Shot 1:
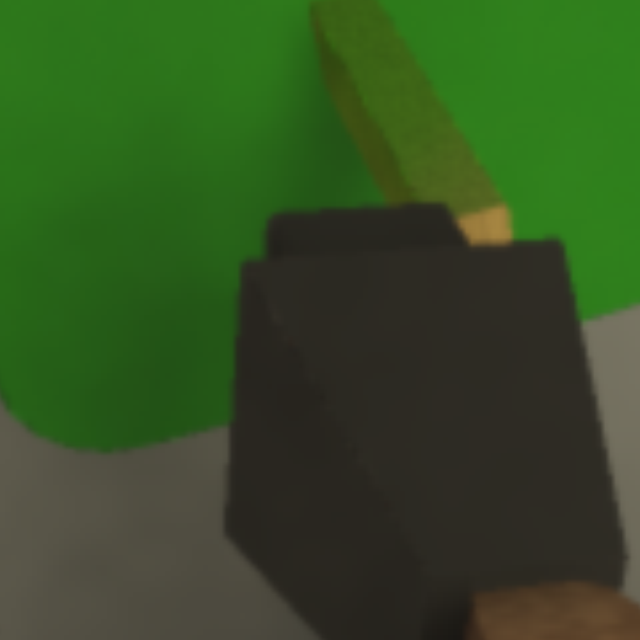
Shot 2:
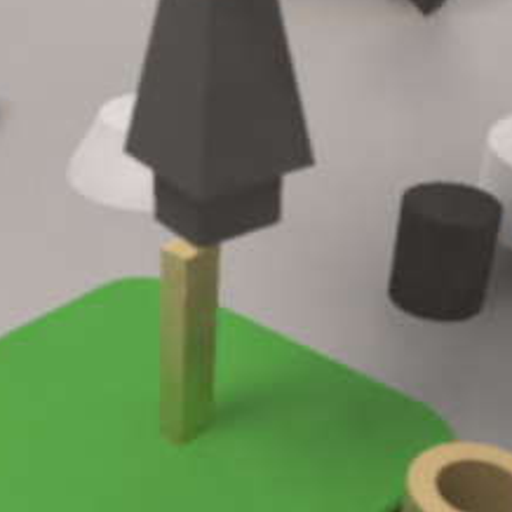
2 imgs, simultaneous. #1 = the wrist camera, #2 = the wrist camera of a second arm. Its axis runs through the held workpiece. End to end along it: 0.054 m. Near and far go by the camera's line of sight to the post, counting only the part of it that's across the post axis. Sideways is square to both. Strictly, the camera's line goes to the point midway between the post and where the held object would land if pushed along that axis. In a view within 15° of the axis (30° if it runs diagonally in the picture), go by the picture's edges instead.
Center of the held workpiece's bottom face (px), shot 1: (349, 308)
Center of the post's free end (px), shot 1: (477, 264)
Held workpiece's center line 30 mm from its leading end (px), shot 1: (492, 597)
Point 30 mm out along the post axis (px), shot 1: (623, 526)
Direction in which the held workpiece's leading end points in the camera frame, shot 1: [-0.13, -0.38, 0.92]
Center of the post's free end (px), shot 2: (191, 244)
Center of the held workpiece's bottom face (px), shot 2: (217, 221)
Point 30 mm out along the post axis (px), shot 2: (196, 62)
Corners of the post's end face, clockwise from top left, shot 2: (160, 247), (196, 229), (221, 240), (186, 259)
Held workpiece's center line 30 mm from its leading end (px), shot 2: (218, 15)
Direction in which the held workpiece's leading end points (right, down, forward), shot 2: [0.01, 0.84, 0.54]
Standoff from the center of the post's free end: 10.6 mm
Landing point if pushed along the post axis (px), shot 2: (214, 284)
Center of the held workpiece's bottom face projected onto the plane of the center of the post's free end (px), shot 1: (311, 224)
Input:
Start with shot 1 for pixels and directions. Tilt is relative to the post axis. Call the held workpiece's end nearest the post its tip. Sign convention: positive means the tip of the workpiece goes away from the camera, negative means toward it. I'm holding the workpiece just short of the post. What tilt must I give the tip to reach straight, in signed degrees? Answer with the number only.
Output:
-2
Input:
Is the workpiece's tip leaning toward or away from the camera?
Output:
It's leaning away from the camera.
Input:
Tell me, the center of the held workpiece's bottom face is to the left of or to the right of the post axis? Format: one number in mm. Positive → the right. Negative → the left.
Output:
-9.0
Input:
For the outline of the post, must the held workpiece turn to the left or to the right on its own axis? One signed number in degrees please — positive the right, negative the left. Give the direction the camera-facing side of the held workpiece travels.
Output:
-14
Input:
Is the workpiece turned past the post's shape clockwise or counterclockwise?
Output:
clockwise
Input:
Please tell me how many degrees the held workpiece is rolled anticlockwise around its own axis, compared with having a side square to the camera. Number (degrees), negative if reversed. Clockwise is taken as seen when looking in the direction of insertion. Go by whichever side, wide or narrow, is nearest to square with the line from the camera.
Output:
-27
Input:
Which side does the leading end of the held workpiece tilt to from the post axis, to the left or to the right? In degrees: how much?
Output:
Left, 1°
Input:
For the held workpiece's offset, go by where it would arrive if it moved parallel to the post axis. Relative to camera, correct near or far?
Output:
Far
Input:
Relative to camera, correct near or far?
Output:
Far
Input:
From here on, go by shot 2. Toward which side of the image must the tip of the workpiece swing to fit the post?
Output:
Left
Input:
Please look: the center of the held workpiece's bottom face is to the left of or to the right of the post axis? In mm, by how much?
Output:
Right, 3.8 mm
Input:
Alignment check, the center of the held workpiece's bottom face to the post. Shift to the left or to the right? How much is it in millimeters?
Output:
Left, 3.8 mm
